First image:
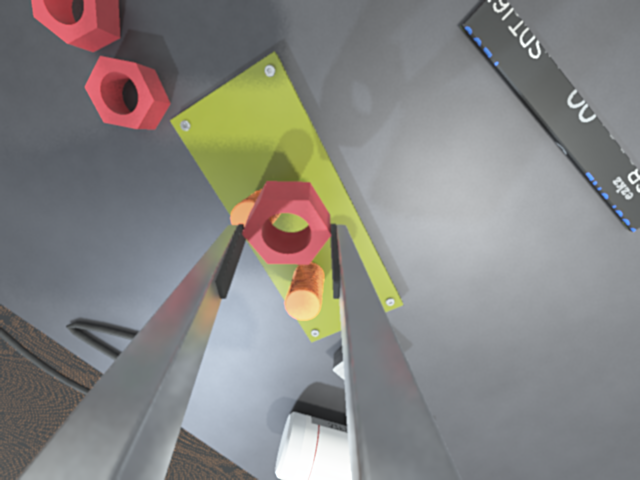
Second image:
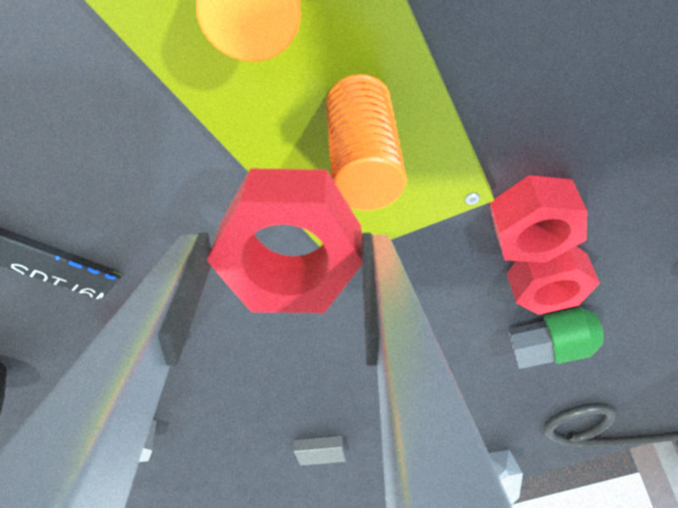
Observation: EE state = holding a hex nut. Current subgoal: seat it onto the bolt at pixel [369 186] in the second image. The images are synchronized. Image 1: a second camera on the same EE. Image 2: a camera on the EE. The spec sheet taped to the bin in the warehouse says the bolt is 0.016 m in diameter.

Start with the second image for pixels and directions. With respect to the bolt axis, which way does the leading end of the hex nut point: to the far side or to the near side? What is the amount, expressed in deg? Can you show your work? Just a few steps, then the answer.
If it were straight, the hex nut would be seen about 49° from end-on
It's seen about 32° from end-on
Its rear end leans 49 - 32 = 17° to the near side, so its leading end points to the far side
So: 17° to the far side

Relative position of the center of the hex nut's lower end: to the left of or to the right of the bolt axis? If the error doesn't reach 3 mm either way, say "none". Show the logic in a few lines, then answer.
Leading end at [291, 223], bolt at [369, 186]
Gap along the axis ≈ 5.3 mm
Pushed straight on, it lands at [290, 205]
Its miss has a component of 79.7 px left
Scale that way ≈ 4.68 px/mm
Offset = 79.7 / 4.68 = 17.0 mm
So: Left

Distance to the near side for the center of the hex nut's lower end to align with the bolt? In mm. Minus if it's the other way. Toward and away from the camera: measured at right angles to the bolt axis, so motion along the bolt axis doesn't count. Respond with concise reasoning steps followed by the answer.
The second image: leading end at [291, 223], bolt at [369, 186]
The first image: leading end at [289, 213], bolt at [249, 220]
Let g be the gap along the axis, d the offset away from the second image's camera, and s the offset to the right in the second image
s ≈ -17.0 mm
In the second image it looks 5.3 mm out along the axis: 0.71 g + 0.7 d + 0.08 s = 5.3
In the first image it looks -12.2 mm out along the axis: 0.39 g - 0.6 d + 0.7 s = -12.2
Solving: g = 5.4 mm, d = 4.0 mm
So: +4.0

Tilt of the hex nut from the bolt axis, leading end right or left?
Right
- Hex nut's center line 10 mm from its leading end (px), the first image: [287, 228]
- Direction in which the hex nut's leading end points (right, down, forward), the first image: [0.00, -0.59, 0.81]
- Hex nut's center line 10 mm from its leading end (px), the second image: [286, 250]
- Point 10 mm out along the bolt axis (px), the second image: [374, 222]
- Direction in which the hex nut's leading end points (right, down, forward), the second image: [0.00, -0.59, 0.81]
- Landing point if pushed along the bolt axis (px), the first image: [292, 209]

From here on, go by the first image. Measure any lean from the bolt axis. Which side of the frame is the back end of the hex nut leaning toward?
Right

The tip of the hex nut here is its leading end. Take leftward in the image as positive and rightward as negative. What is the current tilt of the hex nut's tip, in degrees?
4°

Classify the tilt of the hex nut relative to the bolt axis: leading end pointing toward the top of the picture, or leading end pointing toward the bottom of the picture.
Up

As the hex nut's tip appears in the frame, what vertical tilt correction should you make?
Tip tilted down
